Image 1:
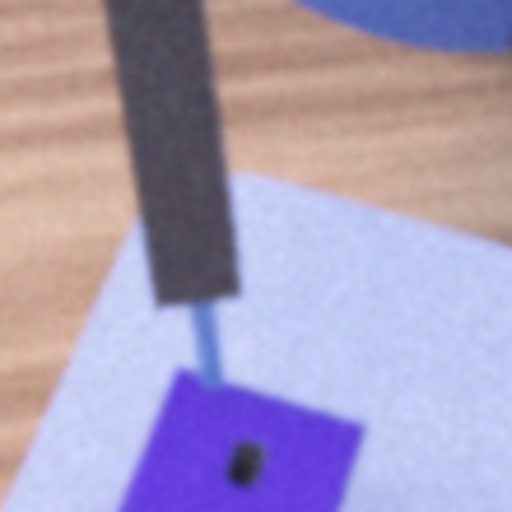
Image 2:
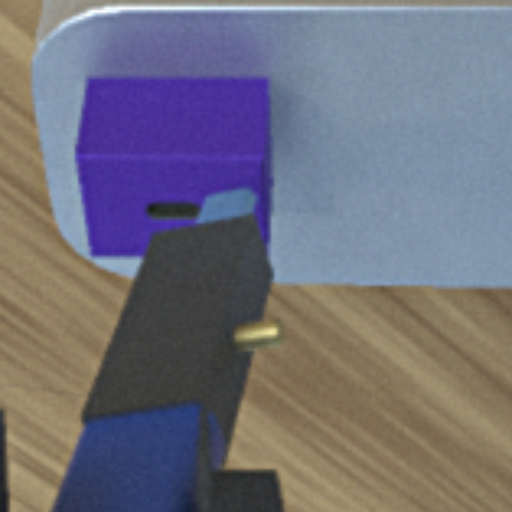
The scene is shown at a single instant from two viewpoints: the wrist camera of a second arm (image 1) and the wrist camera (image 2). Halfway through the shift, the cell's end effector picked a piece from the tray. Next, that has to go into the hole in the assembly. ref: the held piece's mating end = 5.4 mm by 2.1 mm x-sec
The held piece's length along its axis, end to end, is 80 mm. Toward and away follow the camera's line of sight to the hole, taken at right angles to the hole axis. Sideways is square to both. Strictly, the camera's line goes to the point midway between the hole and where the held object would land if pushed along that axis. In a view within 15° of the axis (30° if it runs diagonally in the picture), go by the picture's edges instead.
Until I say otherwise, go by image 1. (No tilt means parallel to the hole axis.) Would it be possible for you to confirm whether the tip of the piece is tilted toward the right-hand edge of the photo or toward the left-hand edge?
It is tilted toward the right-hand edge.
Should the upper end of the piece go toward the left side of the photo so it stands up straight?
No
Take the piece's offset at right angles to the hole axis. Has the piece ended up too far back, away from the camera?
Yes
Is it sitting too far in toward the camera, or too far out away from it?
Too far out away from it
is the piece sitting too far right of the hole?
no
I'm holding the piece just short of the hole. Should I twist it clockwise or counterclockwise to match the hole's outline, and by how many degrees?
Clockwise, 16 degrees.
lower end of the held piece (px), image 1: (211, 368)
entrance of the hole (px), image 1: (246, 463)
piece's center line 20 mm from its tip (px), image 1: (181, 171)
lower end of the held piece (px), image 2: (230, 200)
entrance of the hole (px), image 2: (173, 211)
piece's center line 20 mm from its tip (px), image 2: (197, 302)
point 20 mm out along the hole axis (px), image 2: (156, 363)
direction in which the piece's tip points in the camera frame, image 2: [0.21, -0.44, 0.87]
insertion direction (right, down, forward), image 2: [0.10, -0.72, 0.69]
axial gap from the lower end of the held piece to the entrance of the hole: 3.1 mm
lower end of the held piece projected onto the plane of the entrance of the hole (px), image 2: (232, 178)
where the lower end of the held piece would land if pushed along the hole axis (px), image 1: (203, 396)
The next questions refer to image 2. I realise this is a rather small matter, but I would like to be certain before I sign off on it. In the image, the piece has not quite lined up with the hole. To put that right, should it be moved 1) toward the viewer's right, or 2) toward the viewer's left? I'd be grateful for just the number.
2
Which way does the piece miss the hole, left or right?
right
